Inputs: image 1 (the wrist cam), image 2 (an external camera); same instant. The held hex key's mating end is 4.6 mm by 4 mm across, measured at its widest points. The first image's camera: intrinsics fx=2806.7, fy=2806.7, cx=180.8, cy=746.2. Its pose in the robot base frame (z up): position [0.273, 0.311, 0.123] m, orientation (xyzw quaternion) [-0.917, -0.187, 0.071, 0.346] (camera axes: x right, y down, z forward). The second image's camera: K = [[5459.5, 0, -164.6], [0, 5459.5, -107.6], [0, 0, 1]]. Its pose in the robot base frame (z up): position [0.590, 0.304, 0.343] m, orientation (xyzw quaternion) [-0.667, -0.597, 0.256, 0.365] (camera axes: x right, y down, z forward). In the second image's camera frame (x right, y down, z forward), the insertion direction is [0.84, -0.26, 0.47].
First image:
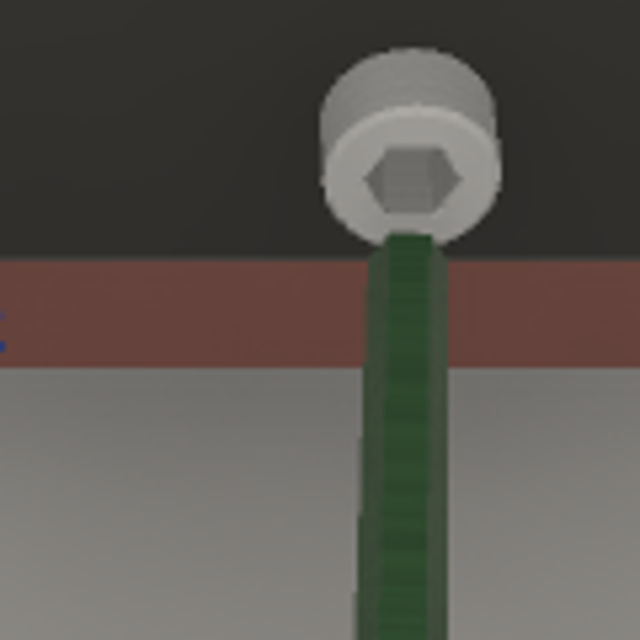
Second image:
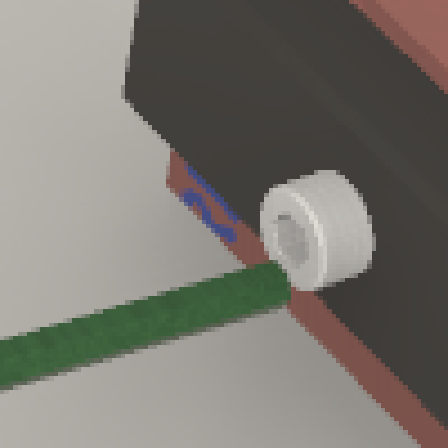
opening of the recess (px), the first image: (412, 183)
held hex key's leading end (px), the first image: (408, 258)
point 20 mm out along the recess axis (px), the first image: (434, 425)
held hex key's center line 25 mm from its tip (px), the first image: (402, 566)
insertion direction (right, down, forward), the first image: [0.00, -0.75, 0.66]
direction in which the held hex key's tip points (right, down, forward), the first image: [0.07, -0.75, 0.66]
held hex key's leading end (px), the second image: (280, 283)
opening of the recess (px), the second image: (290, 240)
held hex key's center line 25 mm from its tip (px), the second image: (42, 353)
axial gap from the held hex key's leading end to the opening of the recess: 0.2 mm
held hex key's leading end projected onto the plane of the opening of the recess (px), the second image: (282, 282)
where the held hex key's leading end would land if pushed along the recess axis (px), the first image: (408, 255)
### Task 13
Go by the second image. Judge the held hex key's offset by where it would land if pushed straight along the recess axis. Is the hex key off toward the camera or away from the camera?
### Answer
away from the camera
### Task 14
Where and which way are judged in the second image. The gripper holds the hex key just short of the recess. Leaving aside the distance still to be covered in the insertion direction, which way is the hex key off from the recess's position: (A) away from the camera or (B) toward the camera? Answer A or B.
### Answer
A
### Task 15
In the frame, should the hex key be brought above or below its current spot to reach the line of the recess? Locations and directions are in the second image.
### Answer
Above
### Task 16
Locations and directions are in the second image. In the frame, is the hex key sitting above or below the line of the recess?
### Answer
Below
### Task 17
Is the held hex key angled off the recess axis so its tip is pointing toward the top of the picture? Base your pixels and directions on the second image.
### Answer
no
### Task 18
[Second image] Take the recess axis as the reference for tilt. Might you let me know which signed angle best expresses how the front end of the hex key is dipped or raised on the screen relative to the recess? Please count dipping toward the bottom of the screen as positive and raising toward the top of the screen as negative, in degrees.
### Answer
+3.1°
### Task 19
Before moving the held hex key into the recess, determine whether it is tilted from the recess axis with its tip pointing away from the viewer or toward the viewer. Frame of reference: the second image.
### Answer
toward
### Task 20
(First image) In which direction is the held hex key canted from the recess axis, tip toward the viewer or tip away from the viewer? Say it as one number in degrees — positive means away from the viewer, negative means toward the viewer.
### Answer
0.8
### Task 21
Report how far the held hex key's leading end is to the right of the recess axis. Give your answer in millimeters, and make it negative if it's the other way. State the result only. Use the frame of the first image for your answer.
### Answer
-0.6
